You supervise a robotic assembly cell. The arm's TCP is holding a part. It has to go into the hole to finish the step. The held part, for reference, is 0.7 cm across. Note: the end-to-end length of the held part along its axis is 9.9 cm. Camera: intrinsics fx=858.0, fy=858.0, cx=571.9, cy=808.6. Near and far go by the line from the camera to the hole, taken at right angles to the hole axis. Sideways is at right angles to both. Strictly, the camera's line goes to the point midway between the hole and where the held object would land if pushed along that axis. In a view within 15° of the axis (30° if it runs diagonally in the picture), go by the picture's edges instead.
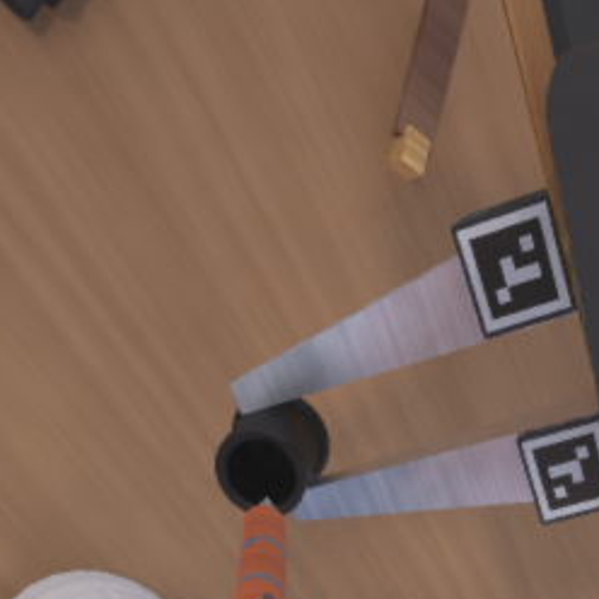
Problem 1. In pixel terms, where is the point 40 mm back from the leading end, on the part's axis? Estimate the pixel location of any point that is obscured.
(260, 595)
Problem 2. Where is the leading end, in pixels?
(266, 500)
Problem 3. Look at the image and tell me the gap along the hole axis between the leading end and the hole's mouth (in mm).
3 mm
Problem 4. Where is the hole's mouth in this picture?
(260, 475)
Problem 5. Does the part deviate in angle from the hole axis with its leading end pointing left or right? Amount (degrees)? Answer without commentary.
left, 8°
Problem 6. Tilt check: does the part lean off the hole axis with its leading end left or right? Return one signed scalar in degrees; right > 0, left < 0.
-8
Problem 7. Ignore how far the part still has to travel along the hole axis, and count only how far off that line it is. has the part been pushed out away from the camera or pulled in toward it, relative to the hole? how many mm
pushed out away from the camera, 2 mm
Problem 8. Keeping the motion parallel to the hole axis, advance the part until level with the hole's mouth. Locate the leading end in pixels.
(269, 495)
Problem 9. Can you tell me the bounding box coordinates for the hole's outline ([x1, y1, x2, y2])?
[225, 440, 294, 508]
